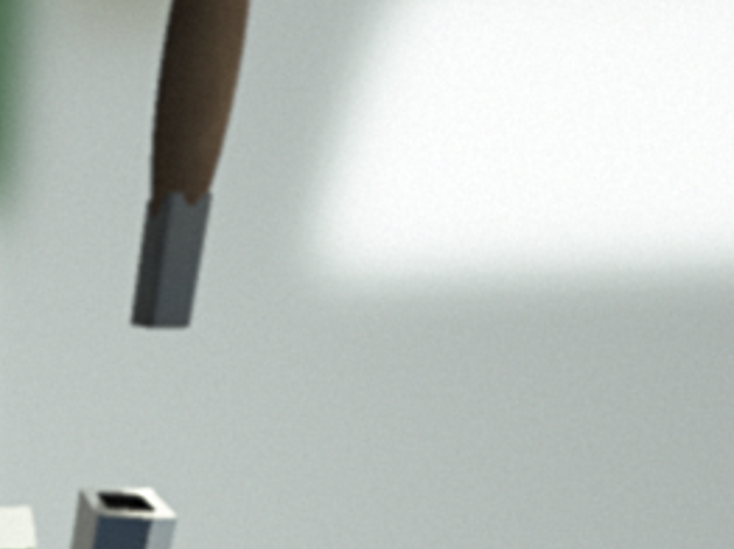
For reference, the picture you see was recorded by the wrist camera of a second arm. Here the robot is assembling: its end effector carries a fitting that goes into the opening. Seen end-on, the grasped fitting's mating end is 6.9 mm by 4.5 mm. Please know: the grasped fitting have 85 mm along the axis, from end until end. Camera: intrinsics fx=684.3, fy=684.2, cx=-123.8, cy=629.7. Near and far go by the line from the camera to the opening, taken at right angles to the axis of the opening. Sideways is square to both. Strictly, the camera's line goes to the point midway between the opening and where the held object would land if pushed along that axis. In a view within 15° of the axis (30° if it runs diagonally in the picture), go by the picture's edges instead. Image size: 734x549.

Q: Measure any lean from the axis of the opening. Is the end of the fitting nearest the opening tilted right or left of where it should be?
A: right

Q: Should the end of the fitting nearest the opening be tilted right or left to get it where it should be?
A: left
